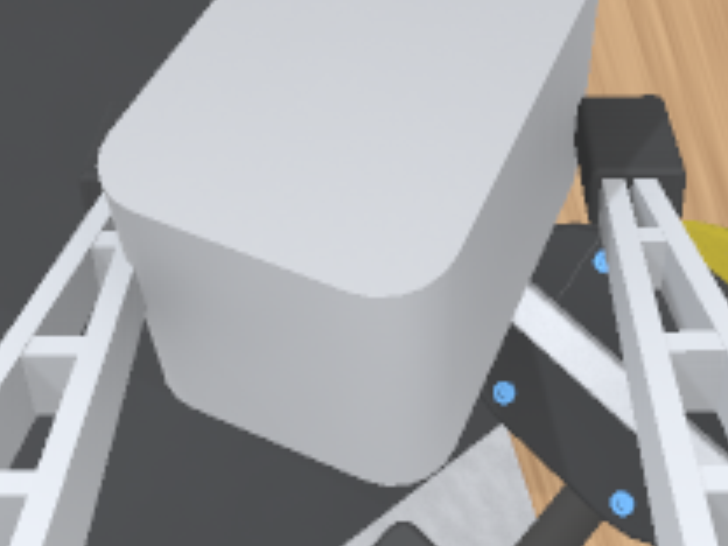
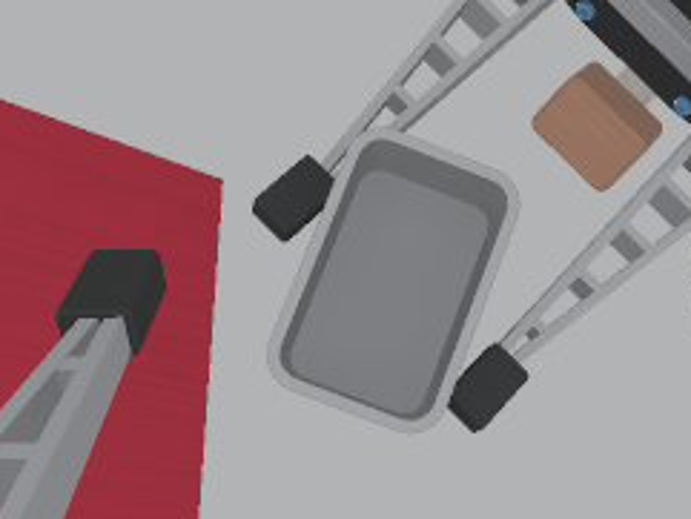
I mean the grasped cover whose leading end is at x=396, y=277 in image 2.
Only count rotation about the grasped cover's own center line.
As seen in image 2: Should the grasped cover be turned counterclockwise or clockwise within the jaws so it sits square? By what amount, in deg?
24° clockwise
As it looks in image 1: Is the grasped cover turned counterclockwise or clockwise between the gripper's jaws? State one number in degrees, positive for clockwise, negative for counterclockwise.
24
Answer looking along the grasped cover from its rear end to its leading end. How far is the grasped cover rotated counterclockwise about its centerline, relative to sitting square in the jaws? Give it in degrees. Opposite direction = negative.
-24
